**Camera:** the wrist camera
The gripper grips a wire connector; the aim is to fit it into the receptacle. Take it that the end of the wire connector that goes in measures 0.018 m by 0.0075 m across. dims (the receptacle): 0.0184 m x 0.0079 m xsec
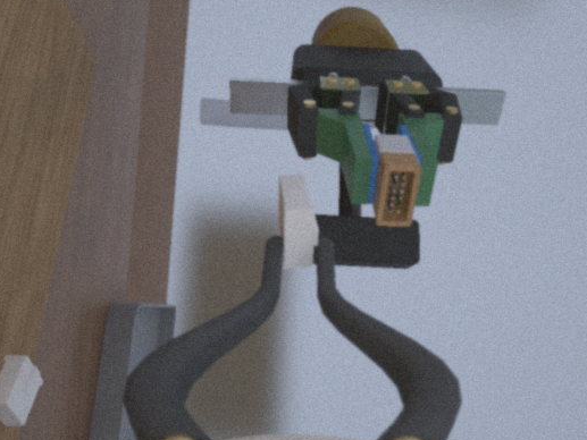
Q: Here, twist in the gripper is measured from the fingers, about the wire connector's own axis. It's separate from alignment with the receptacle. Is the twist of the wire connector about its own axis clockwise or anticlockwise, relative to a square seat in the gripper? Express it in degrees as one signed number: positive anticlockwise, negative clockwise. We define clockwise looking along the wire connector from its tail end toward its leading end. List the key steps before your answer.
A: Across its leading end, its midline runs from (278, 200) to (302, 199)
Square in the fingers, that would run from (278, 200) to (302, 199)
So it's rolled about 0°
=> 0

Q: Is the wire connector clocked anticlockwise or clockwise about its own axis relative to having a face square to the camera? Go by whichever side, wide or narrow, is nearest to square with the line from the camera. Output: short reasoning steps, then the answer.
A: Across its leading end, its midline runs from (278, 200) to (302, 199)
Square to the camera, that would run from (278, 202) to (302, 197)
So it's rolled about 11° clockwise
=> clockwise

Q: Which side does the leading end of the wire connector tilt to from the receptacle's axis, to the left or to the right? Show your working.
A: Leading end at (290, 199)
20 mm back along its center line: (298, 238)
If it were straight, that would be at (288, 238)
The difference has a component of 10.5 px to the right
At about 3.68 px/mm, that's 10.5 / 3.68 = 2.9 mm
Its tail end leans asin(2.9 / 20) = 8° that way, so its leading end points to the left
=> left

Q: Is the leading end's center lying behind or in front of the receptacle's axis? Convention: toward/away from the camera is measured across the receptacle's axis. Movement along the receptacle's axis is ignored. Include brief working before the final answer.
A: Leading end at (290, 199), receptacle at (398, 197)
Gap along the axis ≈ 0.7 mm
Pushed straight in, it lands at (290, 198)
Its miss has a component of 12.2 px toward the viewer
Scale that way ≈ 2.74 px/mm
Offset = 12.2 / 2.74 = 4.5 mm
=> in front

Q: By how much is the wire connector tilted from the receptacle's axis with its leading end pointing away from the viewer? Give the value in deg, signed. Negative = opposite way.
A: -1

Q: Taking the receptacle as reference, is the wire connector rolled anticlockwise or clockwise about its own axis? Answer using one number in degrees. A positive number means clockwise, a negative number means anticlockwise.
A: 0

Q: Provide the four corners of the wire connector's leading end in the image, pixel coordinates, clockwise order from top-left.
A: (278, 174), (303, 173), (301, 223), (278, 224)

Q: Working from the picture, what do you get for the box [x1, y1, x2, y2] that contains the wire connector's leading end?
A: [278, 173, 303, 224]

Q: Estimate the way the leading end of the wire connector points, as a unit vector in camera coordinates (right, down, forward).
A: [-0.17, -0.51, 0.85]

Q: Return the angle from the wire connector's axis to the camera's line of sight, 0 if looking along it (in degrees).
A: 32
